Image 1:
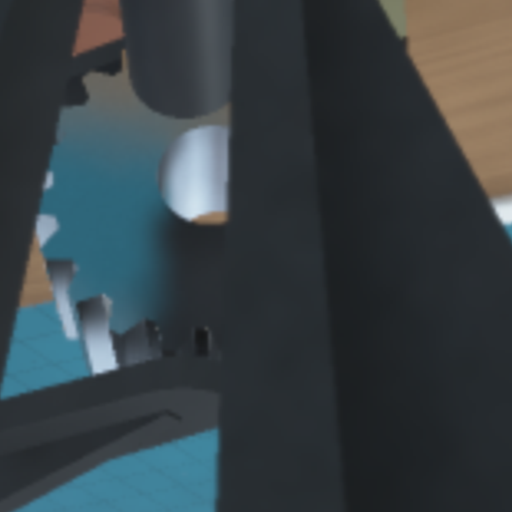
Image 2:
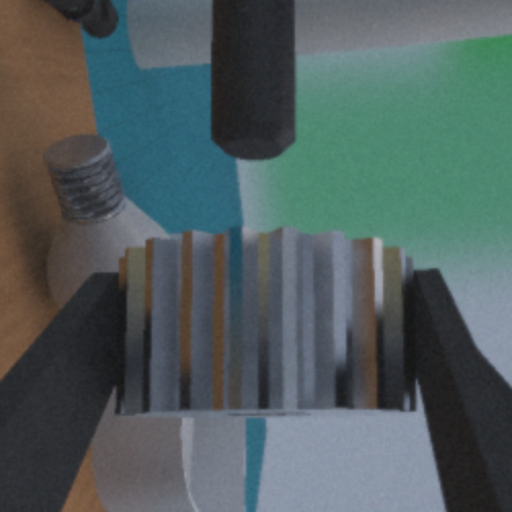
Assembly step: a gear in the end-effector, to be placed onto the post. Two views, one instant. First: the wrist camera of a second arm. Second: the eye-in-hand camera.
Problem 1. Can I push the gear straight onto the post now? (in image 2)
No. Shift the gear 2.4 mm to the left and 2.1 mm toward the viewer. Then slide it straight on.
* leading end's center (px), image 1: (211, 173)
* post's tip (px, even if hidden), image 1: (188, 77)
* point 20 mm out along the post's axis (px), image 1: (194, 164)
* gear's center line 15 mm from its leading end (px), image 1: (215, 228)
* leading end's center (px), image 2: (268, 265)
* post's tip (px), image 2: (253, 149)
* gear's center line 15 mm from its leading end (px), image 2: (268, 360)
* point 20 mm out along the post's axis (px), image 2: (253, 273)
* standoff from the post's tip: 18.3 mm
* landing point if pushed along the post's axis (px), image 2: (268, 155)
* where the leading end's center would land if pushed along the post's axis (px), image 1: (207, 93)
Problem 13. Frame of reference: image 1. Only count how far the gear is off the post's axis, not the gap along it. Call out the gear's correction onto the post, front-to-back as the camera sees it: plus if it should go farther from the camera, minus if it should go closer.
+2.4 mm
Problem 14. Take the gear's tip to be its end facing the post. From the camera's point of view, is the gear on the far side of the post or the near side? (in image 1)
The near side
